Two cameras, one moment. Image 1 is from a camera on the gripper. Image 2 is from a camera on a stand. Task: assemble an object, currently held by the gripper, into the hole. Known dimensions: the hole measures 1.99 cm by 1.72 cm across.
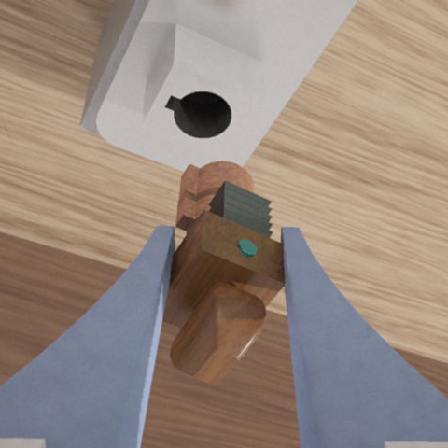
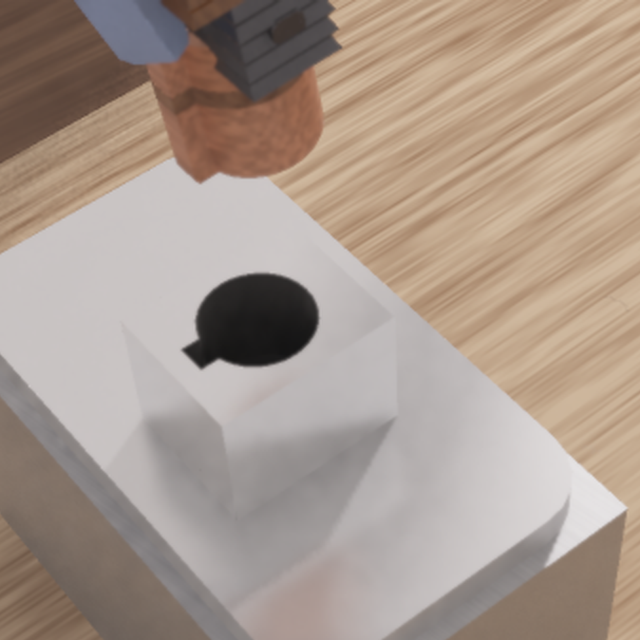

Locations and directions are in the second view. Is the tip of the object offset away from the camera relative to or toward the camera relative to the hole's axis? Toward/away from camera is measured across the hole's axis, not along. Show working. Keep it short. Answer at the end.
The second view: leading end at (259,133), hole at (257,319)
The first view: leading end at (222,185), hole at (202,115)
Let g be the gap along the axis, d the offset away from the second view's camera, and s the offset to the right in the second view
s ≈ 3.2 mm
In the second view it looks 23.0 mm out along the axis: 0.66 g + 0.75 d - 0.01 s = 23.0
In the first view it looks 18.1 mm out along the axis: 0.6 g - 0.44 d + 0.67 s = 18.1
Solving: g = 29.9 mm, d = 4.4 mm
Answer: Away
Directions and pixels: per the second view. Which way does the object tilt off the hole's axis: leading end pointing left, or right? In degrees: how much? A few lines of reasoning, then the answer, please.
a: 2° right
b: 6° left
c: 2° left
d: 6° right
Leading end at (259,133)
20 mm back along its center line: (228,6)
If it were straight, that would be at (245,5)
The difference has a component of 17.4 px left
At about 8.6 px/mm, that's 17.4 / 8.6 = 2.0 mm
Its tail end leans asin(2.0 / 20) = 6° that way, so its leading end points right
Answer: d
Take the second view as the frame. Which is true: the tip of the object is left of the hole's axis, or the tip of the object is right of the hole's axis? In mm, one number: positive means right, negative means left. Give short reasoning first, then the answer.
Leading end at (259,133), hole at (257,319)
Gap along the axis ≈ 30.0 mm
Pushed straight in, it lands at (277,292)
Its miss has a component of 23.0 px right
Scale that way ≈ 7.22 px/mm
Offset = 23.0 / 7.22 = 3.2 mm
Answer: +3.2
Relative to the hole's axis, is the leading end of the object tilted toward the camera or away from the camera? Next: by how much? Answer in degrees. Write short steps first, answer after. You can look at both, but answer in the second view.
If it were straight, the object would be seen about 47° from end-on
It's seen about 48° from end-on
Its tail end leans 48 - 47 = 1° away from the camera, so its leading end points toward the camera
Answer: Toward, 1°
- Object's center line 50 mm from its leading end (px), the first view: (216,329)
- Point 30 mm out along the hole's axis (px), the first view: (202,184)
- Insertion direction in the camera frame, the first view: [-0.03, -0.73, 0.69]
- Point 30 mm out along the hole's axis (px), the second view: (237,160)
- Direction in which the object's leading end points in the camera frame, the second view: [0.15, 0.59, 0.79]
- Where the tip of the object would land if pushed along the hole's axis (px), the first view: (221,116)
